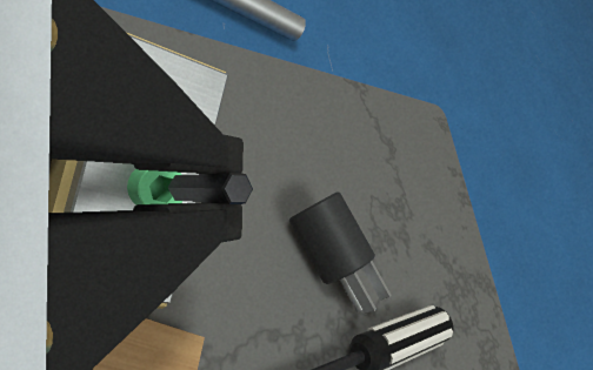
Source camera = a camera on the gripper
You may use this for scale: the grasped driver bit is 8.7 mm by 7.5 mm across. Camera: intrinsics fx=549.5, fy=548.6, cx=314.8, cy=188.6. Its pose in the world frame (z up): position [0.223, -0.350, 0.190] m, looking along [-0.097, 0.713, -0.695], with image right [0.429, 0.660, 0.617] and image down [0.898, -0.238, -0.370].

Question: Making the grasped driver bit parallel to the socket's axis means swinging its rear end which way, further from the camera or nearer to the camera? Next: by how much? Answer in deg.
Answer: 0°
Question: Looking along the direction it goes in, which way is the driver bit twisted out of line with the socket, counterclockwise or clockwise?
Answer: It's twisted 13° counterclockwise out of line.
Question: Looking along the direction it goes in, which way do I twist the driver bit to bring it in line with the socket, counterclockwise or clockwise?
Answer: Twist it 13° clockwise.
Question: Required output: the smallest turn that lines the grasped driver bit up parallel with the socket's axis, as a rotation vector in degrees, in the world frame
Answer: [2, 3, 0]
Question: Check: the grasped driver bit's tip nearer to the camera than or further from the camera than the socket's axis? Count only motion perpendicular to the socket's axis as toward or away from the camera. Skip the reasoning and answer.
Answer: Further
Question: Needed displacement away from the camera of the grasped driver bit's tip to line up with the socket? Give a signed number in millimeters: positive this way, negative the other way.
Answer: -1.0
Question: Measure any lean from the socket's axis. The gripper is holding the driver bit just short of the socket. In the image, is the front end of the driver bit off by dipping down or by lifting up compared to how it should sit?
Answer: down
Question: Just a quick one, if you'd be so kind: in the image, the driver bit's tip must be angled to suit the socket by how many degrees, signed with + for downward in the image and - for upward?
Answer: -4°
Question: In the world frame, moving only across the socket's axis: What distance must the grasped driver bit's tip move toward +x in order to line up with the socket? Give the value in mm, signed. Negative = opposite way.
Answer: 0.7
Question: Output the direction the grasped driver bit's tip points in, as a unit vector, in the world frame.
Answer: [-0.34, 0.19, -0.92]
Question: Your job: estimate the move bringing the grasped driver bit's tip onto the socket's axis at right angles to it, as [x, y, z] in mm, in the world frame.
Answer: [0.7, -1.5, -0.7]
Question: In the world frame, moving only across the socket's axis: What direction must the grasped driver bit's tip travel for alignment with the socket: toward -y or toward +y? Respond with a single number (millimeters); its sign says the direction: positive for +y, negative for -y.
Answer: -1.5
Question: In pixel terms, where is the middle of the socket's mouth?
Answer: (163, 189)
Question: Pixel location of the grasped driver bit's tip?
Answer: (181, 187)
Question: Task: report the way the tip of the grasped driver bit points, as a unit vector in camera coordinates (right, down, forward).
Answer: [-0.59, -0.01, 0.81]
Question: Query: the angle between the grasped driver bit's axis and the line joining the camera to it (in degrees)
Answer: 22
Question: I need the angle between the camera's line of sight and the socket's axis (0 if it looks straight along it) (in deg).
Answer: 20
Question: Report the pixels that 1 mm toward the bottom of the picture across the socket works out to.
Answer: 3.2
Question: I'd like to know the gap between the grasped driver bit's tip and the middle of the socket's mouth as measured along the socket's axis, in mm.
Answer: 11.7
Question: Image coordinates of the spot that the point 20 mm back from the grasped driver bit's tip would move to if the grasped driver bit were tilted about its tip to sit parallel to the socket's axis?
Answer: (209, 193)
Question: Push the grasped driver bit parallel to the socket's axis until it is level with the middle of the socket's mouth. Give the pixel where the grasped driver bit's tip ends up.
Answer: (167, 185)
